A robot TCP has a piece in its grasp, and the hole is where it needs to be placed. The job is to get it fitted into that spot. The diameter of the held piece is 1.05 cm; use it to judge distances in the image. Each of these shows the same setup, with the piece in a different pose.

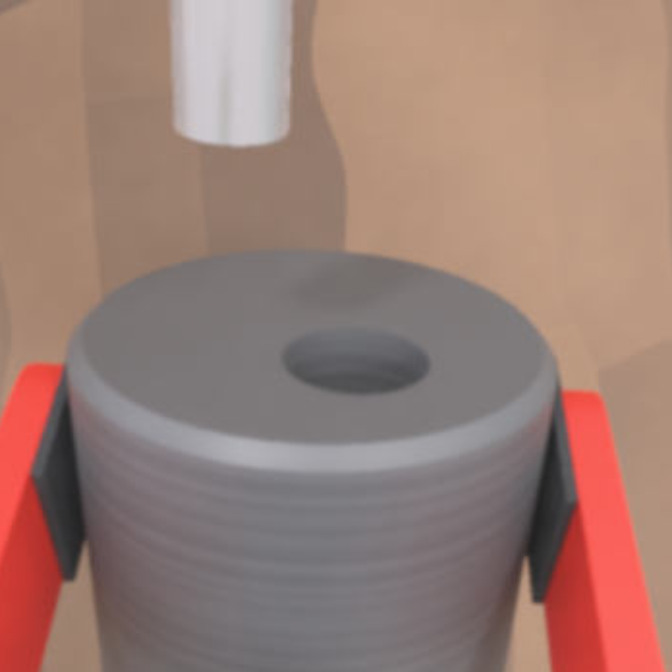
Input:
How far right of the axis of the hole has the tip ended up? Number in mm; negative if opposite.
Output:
-12.7

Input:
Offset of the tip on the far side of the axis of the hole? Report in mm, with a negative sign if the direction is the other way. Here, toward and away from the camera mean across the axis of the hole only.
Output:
2.0

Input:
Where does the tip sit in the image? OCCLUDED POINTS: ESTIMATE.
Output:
(231, 127)

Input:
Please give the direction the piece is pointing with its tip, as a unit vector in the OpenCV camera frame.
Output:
[-0.07, 0.82, 0.57]

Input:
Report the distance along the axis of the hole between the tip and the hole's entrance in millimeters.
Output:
22.5 mm

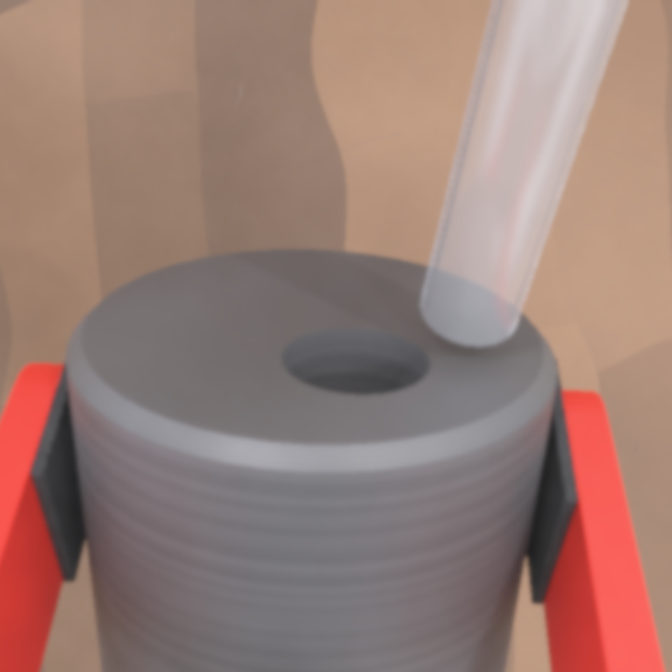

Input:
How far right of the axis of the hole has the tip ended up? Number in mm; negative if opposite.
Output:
11.4

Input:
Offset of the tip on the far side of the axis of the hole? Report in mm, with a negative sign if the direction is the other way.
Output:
5.6

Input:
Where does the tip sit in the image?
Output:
(468, 311)

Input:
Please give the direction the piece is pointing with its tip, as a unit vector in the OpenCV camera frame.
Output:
[-0.13, 0.62, 0.78]

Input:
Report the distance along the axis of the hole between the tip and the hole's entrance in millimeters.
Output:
4.0 mm

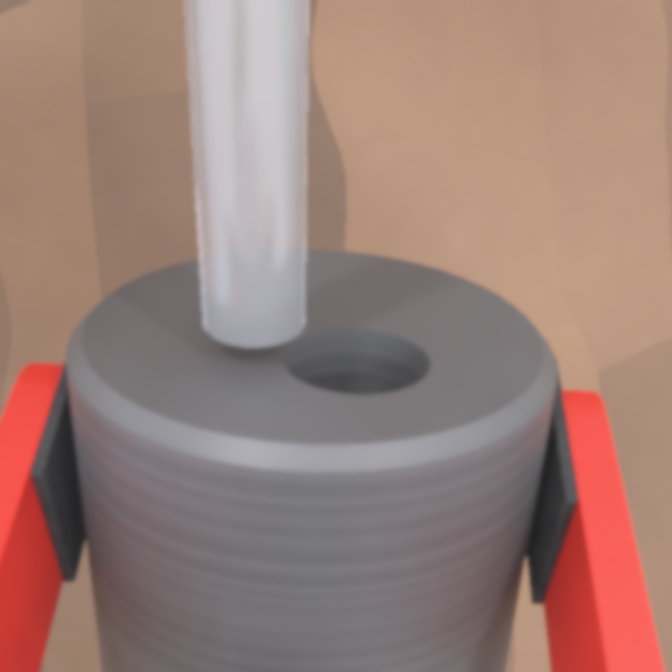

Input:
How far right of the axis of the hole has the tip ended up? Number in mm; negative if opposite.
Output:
-10.7

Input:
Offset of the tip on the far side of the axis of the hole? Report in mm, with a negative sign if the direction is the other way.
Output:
1.5

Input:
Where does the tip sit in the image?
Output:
(254, 321)

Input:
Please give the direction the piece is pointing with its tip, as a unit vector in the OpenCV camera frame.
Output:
[-0.04, 0.79, 0.61]

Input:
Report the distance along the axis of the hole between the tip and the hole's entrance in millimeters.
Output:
3.2 mm

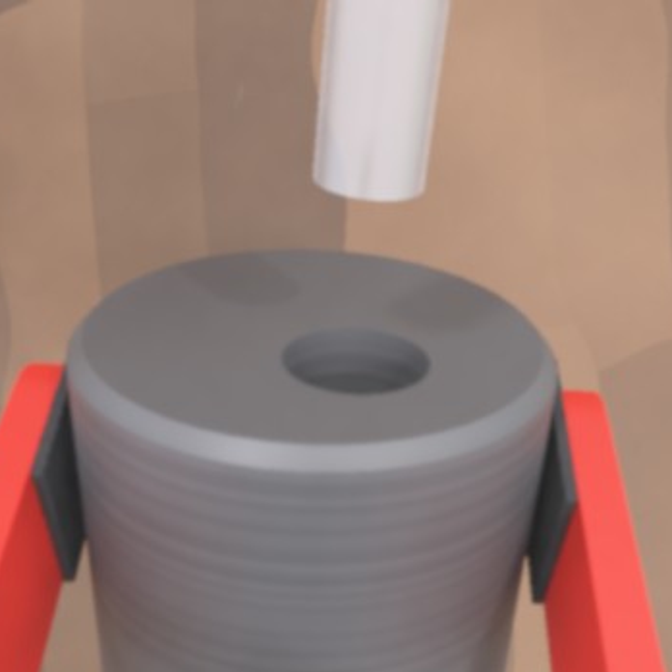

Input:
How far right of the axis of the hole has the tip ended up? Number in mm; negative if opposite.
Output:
0.2

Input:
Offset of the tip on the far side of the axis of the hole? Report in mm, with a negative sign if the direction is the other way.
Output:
0.0

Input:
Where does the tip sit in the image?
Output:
(368, 182)

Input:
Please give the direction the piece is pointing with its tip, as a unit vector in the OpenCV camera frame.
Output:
[-0.10, 0.84, 0.54]

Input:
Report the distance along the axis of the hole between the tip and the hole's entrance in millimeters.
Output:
18.5 mm
